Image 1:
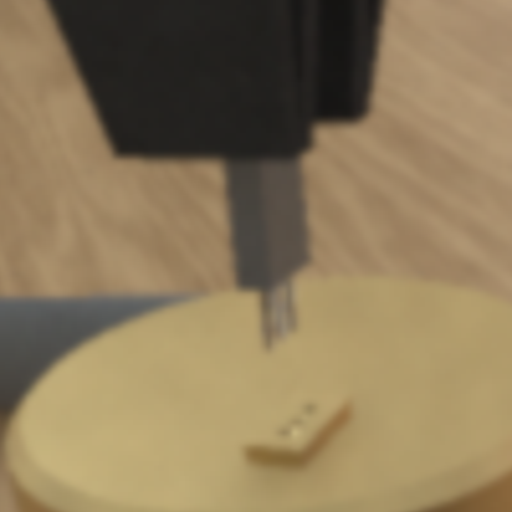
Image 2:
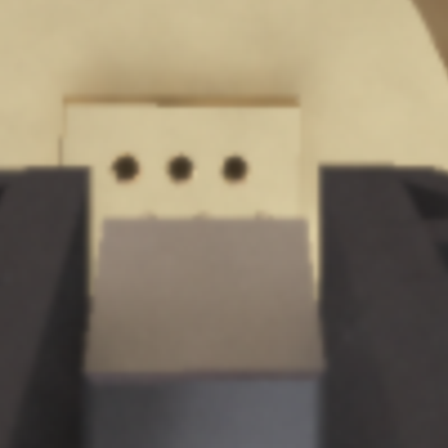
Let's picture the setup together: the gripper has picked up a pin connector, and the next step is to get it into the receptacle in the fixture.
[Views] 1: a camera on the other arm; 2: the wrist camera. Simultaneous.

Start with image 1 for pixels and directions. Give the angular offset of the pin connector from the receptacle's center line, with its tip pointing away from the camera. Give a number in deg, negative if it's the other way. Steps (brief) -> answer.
If it were straight, the pin connector would be seen about 67° from end-on
It's seen about 71° from end-on
Its tail end leans 71 - 67 = 4° farther from the camera, so its tip points closer to the camera
=> -4
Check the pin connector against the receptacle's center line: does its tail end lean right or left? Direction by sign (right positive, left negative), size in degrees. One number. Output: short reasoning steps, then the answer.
Tip at (281, 339)
10 mm back along its center line: (270, 233)
If it were straight, that would be at (268, 236)
The difference has a component of 2.8 px right
At about 11.2 px/mm, that's 2.8 / 11.2 = 0.2 mm
Its tail end leans asin(0.2 / 10) = 1° that way, so its tip points left
=> 1
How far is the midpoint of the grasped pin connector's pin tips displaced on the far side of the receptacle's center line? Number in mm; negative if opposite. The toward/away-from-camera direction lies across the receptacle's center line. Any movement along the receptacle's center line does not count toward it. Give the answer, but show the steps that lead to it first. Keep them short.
Image 1: tip at (281, 339), receptacle at (297, 420)
Image 2: tip at (204, 222), receptacle at (181, 169)
Let g be the gap along the axis, d the offset away from image 1's camera, and s the offset to the right in image 1
s ≈ -0.6 mm
In image 1 it looks 7.4 mm out along the axis: 0.9 g + 0.43 d = 7.4
In image 2 it looks 0.5 mm across the axis (right is positive): -0.97 d - 0.23 s = 0.5
Solving: g = 8.4 mm, d = -0.4 mm
=> -0.4
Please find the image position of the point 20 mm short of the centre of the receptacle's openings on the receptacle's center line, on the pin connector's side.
(271, 216)
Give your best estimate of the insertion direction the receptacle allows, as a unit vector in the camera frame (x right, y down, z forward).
[0.10, 0.95, 0.28]
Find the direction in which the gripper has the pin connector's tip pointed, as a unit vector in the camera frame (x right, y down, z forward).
[0.09, 0.97, 0.22]
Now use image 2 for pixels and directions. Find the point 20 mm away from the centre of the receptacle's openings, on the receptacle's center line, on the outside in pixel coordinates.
(209, 285)
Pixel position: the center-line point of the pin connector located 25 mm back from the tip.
(204, 398)
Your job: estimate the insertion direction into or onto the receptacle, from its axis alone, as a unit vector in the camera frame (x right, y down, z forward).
[-0.11, 0.01, 0.99]
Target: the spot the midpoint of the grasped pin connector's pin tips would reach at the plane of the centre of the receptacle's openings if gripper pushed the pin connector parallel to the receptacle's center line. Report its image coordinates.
(193, 177)
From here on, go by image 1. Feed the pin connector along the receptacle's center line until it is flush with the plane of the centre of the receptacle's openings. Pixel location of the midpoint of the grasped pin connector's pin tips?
(291, 422)
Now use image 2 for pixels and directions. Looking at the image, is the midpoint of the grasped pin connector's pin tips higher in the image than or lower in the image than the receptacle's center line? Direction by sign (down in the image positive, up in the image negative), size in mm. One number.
0.4
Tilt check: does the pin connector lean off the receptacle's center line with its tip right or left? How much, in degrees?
right, 4°
